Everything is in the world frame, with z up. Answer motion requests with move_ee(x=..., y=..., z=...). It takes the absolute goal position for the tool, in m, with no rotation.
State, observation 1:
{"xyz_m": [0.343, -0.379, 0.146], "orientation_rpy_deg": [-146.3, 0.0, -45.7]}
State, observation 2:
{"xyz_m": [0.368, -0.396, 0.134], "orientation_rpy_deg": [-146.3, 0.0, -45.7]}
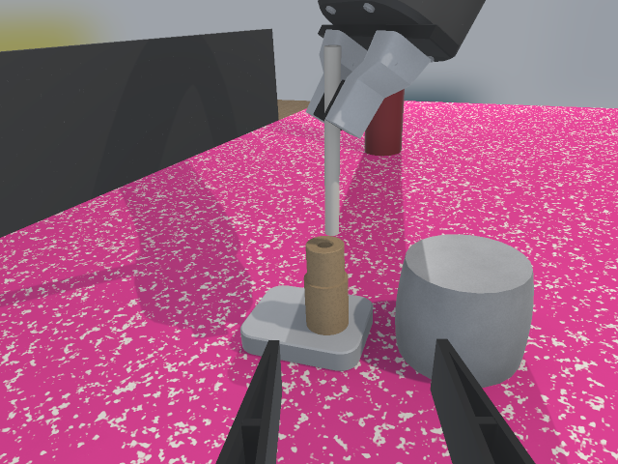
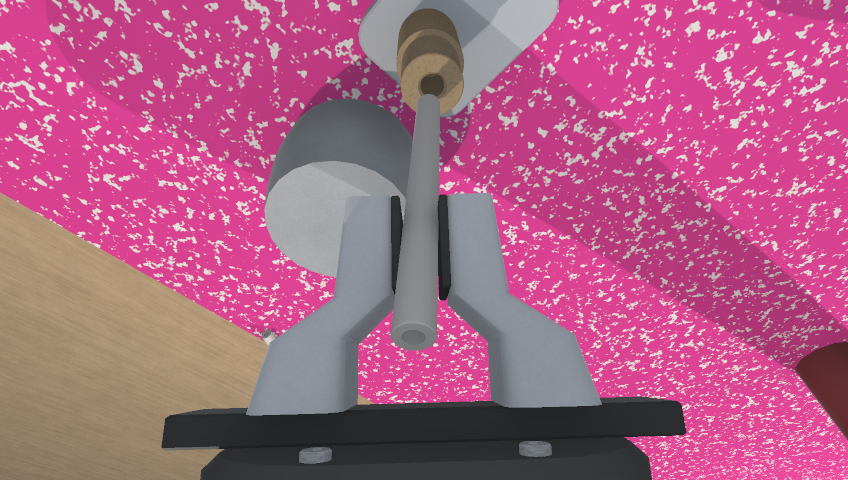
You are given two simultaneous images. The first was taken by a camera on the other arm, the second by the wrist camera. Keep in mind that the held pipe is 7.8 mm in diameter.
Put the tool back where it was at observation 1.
move_ee(x=0.343, y=-0.379, z=0.146)
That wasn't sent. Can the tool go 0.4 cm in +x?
move_ee(x=0.372, y=-0.396, z=0.134)
